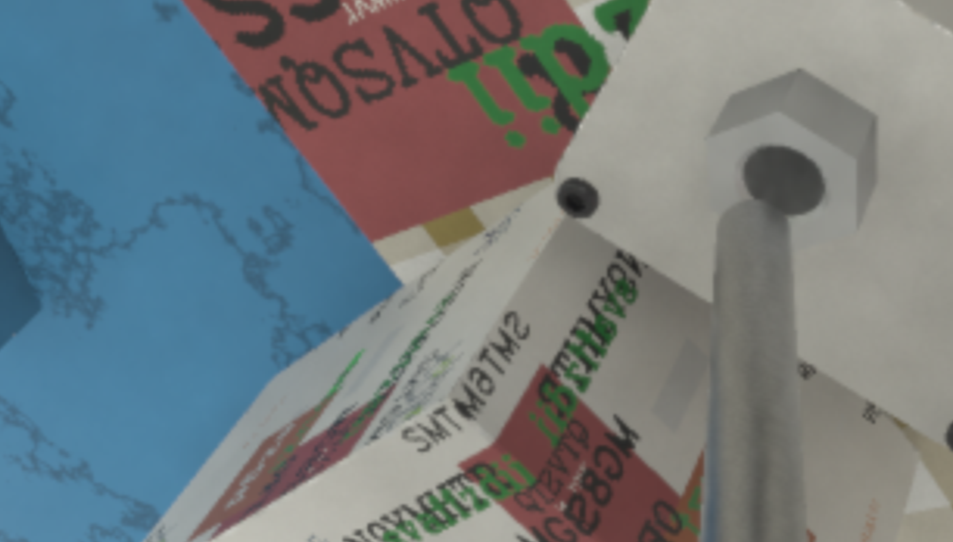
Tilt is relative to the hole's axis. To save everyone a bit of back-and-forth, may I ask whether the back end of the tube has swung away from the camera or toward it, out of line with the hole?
Toward
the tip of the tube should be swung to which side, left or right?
right
